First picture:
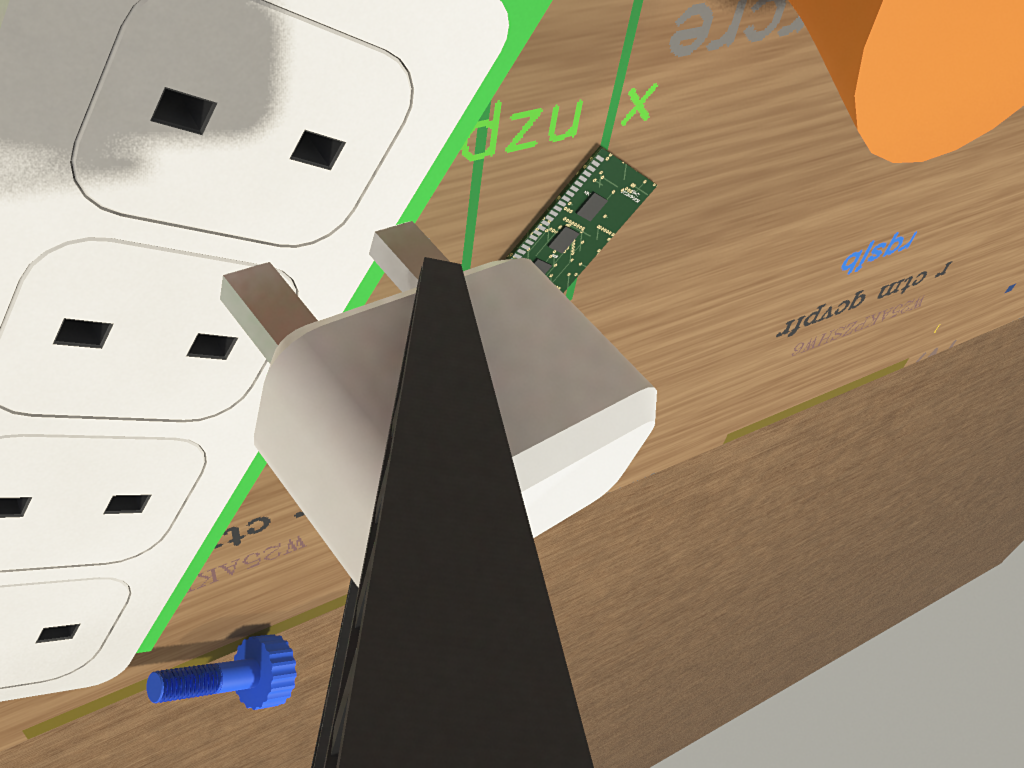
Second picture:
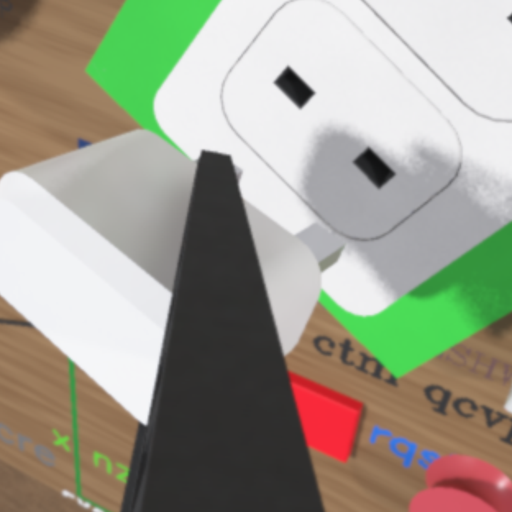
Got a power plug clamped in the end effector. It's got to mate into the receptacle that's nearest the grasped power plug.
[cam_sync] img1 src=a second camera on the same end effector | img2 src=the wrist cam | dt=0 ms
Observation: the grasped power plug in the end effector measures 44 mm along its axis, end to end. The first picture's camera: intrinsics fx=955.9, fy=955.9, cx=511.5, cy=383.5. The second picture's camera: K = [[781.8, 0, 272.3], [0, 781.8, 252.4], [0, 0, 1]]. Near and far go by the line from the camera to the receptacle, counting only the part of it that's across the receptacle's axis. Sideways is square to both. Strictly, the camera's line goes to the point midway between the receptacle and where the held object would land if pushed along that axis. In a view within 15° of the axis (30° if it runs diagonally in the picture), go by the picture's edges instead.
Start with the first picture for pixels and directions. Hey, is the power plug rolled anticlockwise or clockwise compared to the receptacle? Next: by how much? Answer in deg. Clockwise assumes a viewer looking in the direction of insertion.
anticlockwise, 21 degrees
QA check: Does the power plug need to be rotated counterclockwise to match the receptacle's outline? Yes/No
No
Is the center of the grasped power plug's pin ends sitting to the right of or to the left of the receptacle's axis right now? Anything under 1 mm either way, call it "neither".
left
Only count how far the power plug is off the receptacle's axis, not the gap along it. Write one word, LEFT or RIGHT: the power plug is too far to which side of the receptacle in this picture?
LEFT
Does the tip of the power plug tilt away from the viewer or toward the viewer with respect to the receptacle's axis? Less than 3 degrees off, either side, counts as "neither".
toward
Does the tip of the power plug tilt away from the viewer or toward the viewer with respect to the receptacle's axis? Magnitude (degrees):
toward, 10 degrees
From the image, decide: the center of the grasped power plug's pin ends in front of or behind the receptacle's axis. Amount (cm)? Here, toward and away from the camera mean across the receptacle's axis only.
in front, 0.14 cm
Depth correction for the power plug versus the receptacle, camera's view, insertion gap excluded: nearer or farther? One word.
farther
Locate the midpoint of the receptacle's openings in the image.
x=255, y=132
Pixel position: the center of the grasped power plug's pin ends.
x=319, y=255
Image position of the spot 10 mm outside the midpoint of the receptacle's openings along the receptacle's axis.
x=280, y=171
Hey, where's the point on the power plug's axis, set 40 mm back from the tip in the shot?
x=514, y=484
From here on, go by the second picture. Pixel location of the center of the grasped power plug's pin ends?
x=277, y=204
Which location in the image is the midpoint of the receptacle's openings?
x=334, y=128
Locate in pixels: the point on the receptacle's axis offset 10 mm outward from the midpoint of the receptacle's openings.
x=313, y=149
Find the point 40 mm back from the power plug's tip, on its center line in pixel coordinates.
x=99, y=299
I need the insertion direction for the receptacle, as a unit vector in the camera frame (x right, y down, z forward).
[0.45, -0.52, 0.73]
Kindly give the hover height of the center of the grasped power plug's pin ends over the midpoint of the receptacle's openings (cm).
2.89 cm
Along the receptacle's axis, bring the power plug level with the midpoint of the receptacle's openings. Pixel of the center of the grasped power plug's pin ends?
x=342, y=134
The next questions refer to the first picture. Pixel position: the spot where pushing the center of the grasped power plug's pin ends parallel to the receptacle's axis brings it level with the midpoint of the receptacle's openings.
x=241, y=130
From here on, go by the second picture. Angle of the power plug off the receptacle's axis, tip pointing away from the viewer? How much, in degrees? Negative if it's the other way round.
1
